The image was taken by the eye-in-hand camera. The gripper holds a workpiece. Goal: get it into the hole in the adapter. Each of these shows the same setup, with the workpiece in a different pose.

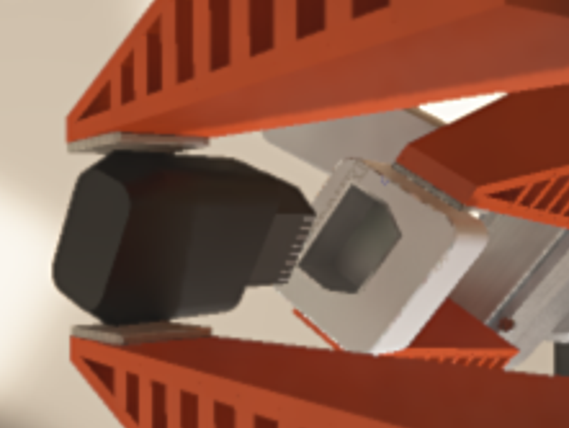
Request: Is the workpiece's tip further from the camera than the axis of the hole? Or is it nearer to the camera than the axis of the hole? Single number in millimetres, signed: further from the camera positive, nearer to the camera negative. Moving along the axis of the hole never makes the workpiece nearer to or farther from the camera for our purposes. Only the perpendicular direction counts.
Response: 4
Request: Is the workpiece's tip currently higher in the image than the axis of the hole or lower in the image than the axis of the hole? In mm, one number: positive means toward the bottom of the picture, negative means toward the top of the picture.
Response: -2
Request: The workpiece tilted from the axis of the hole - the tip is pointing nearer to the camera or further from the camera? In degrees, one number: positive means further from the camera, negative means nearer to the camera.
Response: -1.4

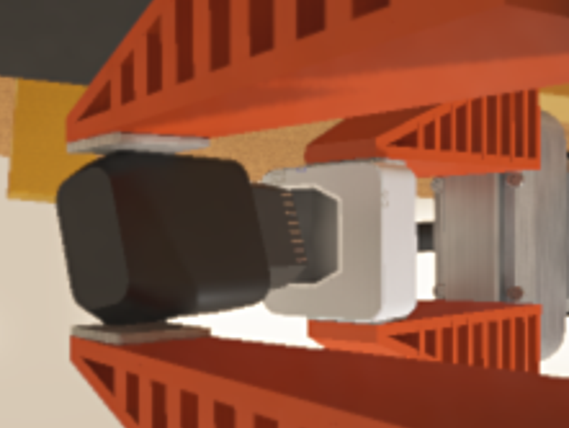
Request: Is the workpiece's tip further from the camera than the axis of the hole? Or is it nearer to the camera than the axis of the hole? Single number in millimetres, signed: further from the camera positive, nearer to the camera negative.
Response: -6
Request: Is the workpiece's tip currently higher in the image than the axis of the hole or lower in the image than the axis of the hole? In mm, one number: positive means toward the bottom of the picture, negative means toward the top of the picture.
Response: 0
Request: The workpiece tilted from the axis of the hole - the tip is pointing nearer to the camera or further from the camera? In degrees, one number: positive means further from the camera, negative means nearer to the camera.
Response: 0.0

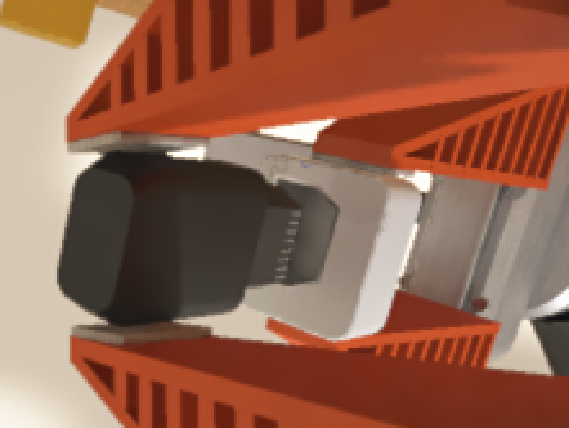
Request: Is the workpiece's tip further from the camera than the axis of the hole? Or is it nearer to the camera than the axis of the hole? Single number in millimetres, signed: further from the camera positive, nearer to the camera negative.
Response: 0
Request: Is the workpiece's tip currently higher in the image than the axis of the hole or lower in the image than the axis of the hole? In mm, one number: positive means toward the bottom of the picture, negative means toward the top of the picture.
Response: 0
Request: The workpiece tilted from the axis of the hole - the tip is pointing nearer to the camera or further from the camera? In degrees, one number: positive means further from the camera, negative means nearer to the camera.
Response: 0.0

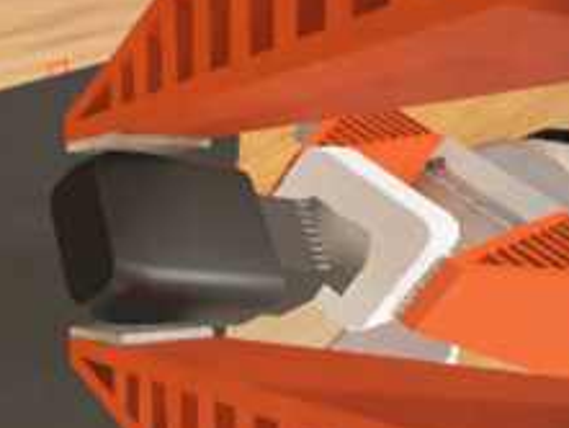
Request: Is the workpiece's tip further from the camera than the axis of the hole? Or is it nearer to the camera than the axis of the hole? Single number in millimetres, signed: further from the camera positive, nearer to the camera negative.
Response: -7
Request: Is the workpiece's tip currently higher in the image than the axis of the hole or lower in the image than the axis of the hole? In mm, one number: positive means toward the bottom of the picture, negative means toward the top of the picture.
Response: 1
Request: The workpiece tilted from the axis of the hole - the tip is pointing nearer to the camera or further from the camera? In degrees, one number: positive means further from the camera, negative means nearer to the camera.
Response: -11.5

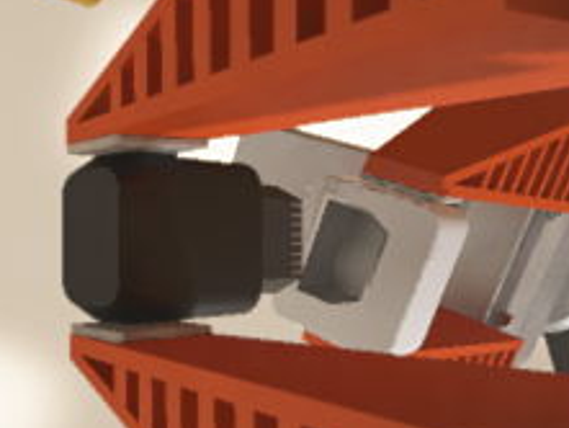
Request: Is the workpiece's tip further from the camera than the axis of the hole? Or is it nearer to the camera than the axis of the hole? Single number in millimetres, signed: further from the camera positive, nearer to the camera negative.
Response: 2
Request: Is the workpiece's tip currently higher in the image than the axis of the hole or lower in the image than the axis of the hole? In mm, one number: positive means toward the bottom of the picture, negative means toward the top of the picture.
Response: -4
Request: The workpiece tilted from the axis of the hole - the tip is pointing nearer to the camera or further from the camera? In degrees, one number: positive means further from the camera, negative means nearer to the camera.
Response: -3.0

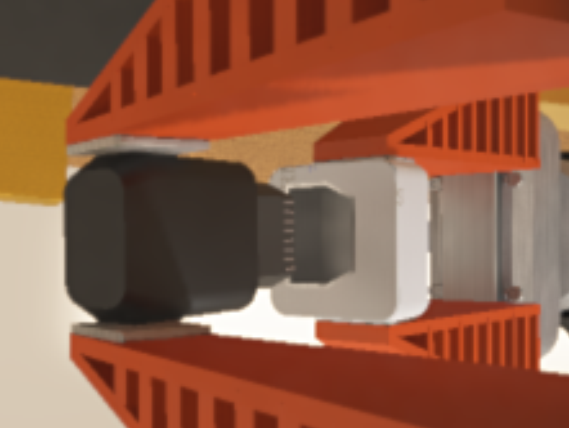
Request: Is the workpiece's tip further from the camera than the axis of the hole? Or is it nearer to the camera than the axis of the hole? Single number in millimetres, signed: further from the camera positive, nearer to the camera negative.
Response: 0
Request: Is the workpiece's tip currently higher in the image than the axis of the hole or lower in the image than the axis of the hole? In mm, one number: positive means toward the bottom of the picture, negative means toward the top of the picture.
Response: 0
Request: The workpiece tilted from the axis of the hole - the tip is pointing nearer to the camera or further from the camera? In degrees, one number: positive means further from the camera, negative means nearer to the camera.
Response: 0.0

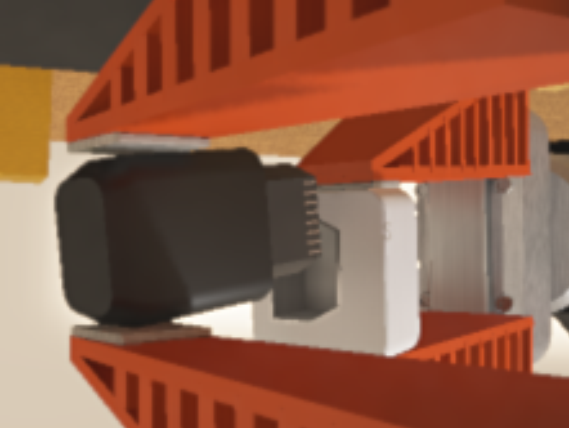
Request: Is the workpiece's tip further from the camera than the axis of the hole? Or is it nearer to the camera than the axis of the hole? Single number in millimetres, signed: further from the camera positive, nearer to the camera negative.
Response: -5
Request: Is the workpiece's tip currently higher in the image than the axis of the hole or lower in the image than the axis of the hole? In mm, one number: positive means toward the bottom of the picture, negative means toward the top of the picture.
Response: -11
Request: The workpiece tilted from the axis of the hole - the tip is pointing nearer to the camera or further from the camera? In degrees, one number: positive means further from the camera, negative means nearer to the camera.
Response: -10.8

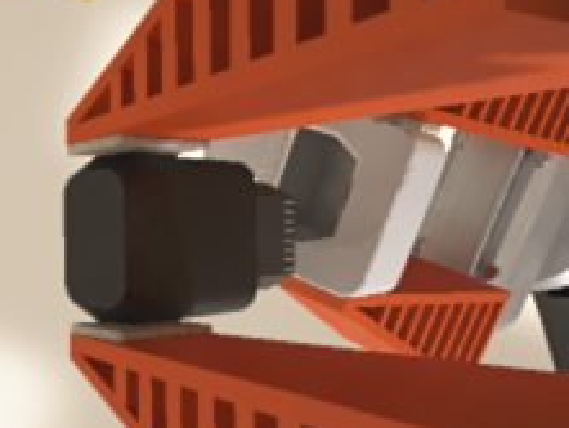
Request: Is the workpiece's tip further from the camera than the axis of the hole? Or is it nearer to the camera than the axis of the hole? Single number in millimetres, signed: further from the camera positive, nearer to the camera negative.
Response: 5
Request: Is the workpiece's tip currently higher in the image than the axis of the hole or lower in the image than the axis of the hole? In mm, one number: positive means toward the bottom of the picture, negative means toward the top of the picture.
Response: 10
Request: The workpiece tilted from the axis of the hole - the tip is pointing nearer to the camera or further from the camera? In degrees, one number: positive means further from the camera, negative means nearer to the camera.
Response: 0.0
